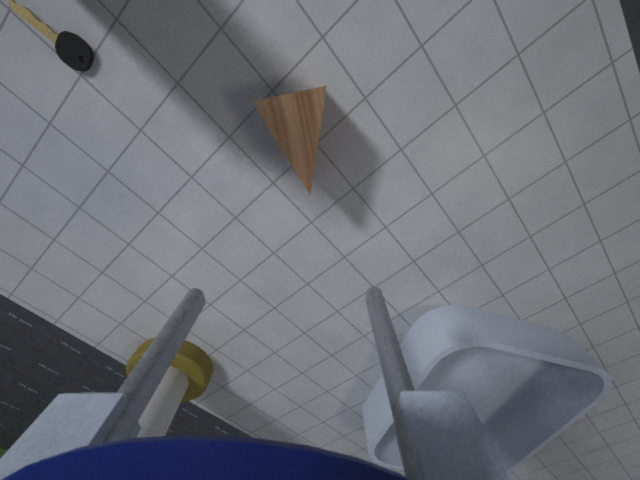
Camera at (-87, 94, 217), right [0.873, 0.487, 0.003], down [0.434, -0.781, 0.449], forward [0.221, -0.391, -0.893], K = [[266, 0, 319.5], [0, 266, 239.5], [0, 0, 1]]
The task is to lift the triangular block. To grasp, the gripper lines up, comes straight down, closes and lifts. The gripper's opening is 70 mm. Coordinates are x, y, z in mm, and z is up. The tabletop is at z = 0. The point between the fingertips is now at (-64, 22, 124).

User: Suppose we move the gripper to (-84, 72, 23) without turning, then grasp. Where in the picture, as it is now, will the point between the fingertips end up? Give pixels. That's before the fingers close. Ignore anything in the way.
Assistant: (307, 140)

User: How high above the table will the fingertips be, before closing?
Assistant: 23 mm

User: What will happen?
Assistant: It's held firmly, and lifts cleanly.

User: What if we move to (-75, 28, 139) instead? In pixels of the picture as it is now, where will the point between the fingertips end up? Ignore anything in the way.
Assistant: (260, 301)

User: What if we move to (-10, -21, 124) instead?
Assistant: (340, 389)

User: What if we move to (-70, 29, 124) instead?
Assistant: (279, 280)

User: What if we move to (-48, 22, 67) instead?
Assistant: (318, 249)

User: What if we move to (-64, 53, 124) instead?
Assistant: (319, 241)

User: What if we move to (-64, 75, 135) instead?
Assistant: (352, 203)

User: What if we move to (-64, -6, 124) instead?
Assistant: (259, 338)
